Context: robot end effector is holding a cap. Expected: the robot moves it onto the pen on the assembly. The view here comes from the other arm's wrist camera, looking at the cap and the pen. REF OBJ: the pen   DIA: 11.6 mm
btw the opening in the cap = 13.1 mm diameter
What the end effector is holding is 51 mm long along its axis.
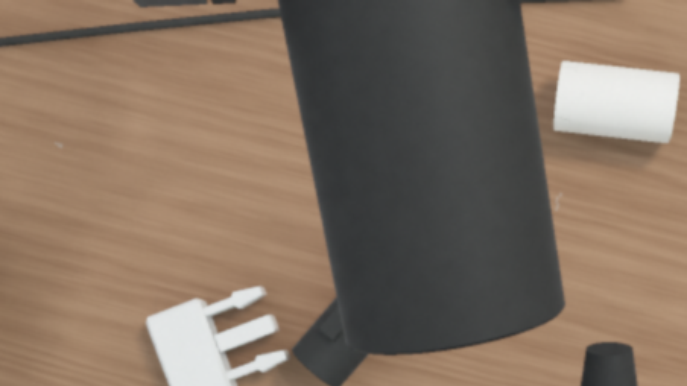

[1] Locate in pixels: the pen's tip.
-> [609, 348]

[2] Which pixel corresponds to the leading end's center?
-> [455, 324]

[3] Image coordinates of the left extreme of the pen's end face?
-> [586, 348]

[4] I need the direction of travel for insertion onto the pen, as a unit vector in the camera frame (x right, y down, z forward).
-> [0.03, 0.93, 0.35]

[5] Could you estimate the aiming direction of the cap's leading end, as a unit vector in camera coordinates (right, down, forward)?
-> [0.17, 0.94, 0.29]

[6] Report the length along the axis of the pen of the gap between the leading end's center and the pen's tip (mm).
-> 2

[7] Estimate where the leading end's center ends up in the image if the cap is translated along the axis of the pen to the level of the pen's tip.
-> [456, 346]

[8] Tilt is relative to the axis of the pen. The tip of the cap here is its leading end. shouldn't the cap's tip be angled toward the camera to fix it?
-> no

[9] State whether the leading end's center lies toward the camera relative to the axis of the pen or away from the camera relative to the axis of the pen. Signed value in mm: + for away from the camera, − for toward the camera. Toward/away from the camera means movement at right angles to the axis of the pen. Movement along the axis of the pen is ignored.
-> 1
